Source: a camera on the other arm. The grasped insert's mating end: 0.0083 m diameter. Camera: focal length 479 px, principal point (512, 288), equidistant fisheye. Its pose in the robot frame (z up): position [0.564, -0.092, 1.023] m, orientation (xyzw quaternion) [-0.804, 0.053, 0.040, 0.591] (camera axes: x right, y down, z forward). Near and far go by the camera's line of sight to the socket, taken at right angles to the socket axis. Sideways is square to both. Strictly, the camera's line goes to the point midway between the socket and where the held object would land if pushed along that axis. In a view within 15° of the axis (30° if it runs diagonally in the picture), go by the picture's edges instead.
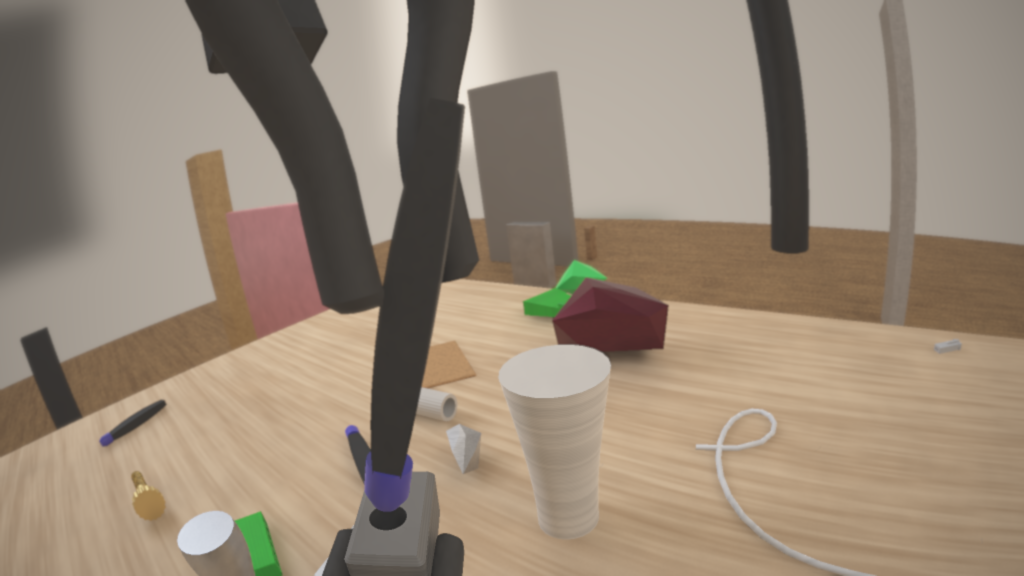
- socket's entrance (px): (387, 517)
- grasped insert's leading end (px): (385, 501)
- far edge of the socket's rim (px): (385, 505)
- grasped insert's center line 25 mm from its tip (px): (398, 391)
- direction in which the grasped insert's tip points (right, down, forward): [-0.22, 0.93, 0.30]
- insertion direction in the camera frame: [0.02, 0.96, 0.29]
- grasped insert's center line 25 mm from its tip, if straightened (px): (362, 385)

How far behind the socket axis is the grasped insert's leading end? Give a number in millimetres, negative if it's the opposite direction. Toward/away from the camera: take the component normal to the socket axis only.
-21.9

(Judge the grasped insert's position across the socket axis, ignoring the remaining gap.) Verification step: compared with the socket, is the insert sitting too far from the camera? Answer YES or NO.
NO

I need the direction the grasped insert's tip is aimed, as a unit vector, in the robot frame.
[-0.34, 0.02, -0.94]

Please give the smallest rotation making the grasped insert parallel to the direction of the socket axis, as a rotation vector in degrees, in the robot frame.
[-2, -14, 0]

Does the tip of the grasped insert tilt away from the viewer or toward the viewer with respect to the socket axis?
away

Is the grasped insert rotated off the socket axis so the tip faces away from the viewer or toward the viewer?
away

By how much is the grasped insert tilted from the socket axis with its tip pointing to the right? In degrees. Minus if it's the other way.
-13

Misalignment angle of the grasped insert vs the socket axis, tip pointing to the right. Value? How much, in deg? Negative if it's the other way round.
-13

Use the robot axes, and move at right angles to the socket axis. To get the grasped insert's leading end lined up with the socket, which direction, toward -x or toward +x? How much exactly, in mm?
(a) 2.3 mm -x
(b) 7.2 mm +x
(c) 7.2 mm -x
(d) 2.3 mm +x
c
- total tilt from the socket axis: 14°
